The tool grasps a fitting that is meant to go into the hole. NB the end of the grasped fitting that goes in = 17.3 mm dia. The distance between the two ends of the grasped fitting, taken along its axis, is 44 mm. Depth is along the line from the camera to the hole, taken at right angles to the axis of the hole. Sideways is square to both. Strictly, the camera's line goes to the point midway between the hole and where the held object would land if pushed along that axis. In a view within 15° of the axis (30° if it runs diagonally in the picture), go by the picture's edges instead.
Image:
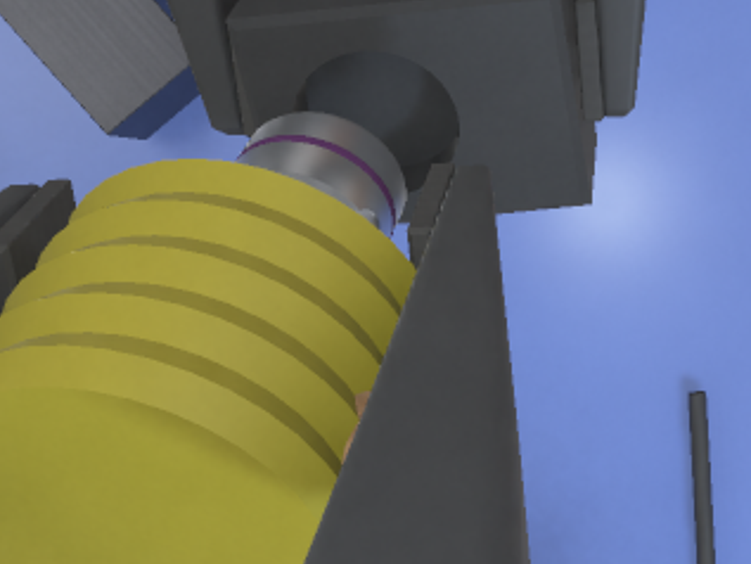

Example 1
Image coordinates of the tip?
[328, 173]
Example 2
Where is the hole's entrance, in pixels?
[376, 125]
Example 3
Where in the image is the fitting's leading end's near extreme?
[347, 120]
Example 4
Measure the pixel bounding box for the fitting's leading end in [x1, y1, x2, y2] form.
[252, 112, 404, 232]
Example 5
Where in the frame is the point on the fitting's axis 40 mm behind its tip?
[155, 485]
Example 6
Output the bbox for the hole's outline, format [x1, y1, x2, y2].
[292, 51, 459, 196]
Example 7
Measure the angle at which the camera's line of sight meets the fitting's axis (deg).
45.8 degrees
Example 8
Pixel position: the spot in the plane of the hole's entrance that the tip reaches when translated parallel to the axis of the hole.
[344, 136]
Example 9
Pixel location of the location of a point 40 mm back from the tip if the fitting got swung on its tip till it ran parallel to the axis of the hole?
[222, 426]
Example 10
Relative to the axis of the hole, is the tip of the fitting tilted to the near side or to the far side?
near side
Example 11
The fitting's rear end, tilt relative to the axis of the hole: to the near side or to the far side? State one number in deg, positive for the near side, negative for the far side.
-13.2
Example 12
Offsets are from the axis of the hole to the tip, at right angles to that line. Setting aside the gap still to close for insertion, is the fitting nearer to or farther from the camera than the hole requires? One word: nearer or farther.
farther
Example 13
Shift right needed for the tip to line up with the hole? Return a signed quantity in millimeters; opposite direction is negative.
2.8
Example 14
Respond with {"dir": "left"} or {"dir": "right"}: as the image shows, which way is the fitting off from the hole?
{"dir": "left"}
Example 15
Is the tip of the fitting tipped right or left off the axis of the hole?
right
